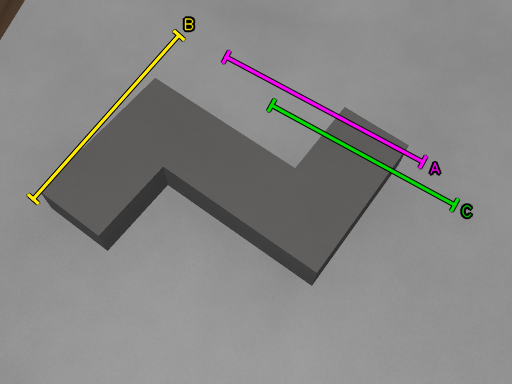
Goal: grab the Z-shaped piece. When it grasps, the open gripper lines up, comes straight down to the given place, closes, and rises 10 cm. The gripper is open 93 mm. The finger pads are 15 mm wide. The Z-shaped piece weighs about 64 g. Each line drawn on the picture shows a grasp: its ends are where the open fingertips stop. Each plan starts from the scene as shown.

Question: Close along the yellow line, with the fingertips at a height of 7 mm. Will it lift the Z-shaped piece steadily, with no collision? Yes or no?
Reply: No

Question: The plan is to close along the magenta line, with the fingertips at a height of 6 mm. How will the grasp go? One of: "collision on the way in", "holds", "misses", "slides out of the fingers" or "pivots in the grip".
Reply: holds

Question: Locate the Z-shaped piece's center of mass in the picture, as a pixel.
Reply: [229, 176]
